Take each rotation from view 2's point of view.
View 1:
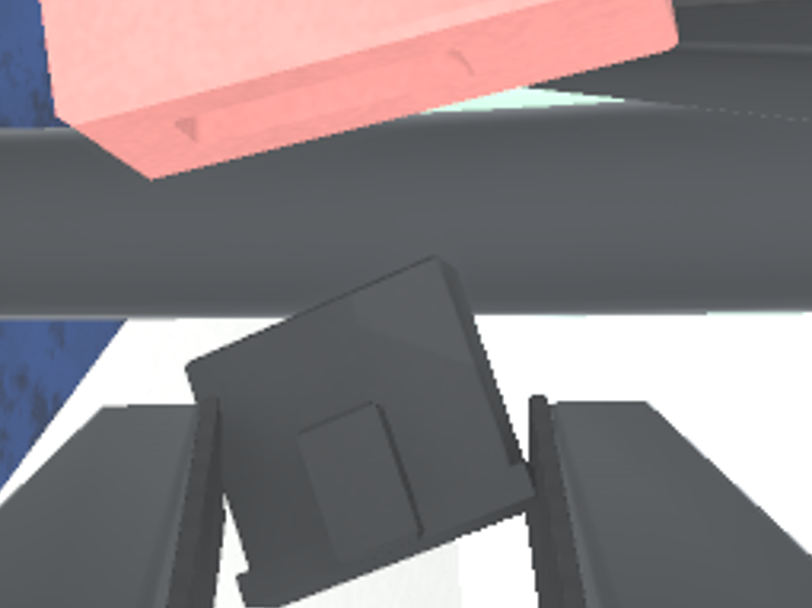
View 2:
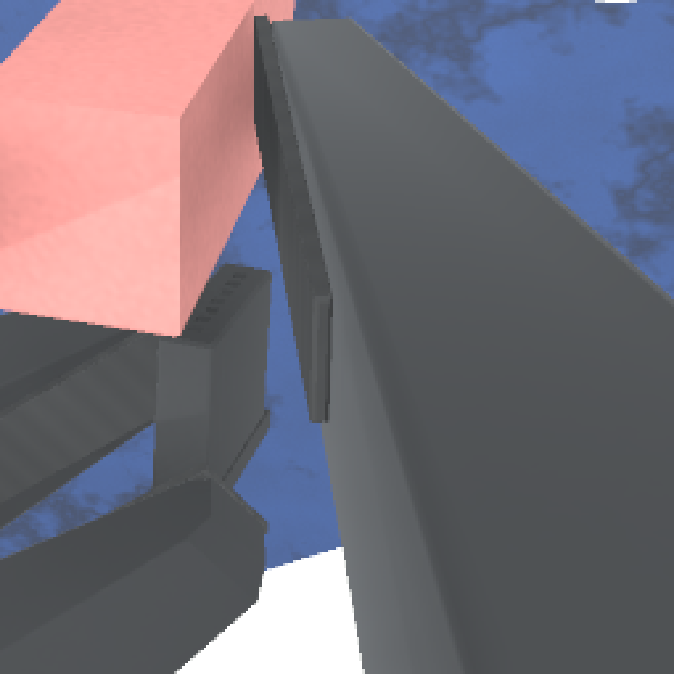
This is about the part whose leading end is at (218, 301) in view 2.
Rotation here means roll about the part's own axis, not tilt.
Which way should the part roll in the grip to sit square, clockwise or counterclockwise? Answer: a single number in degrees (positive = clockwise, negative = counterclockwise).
-20
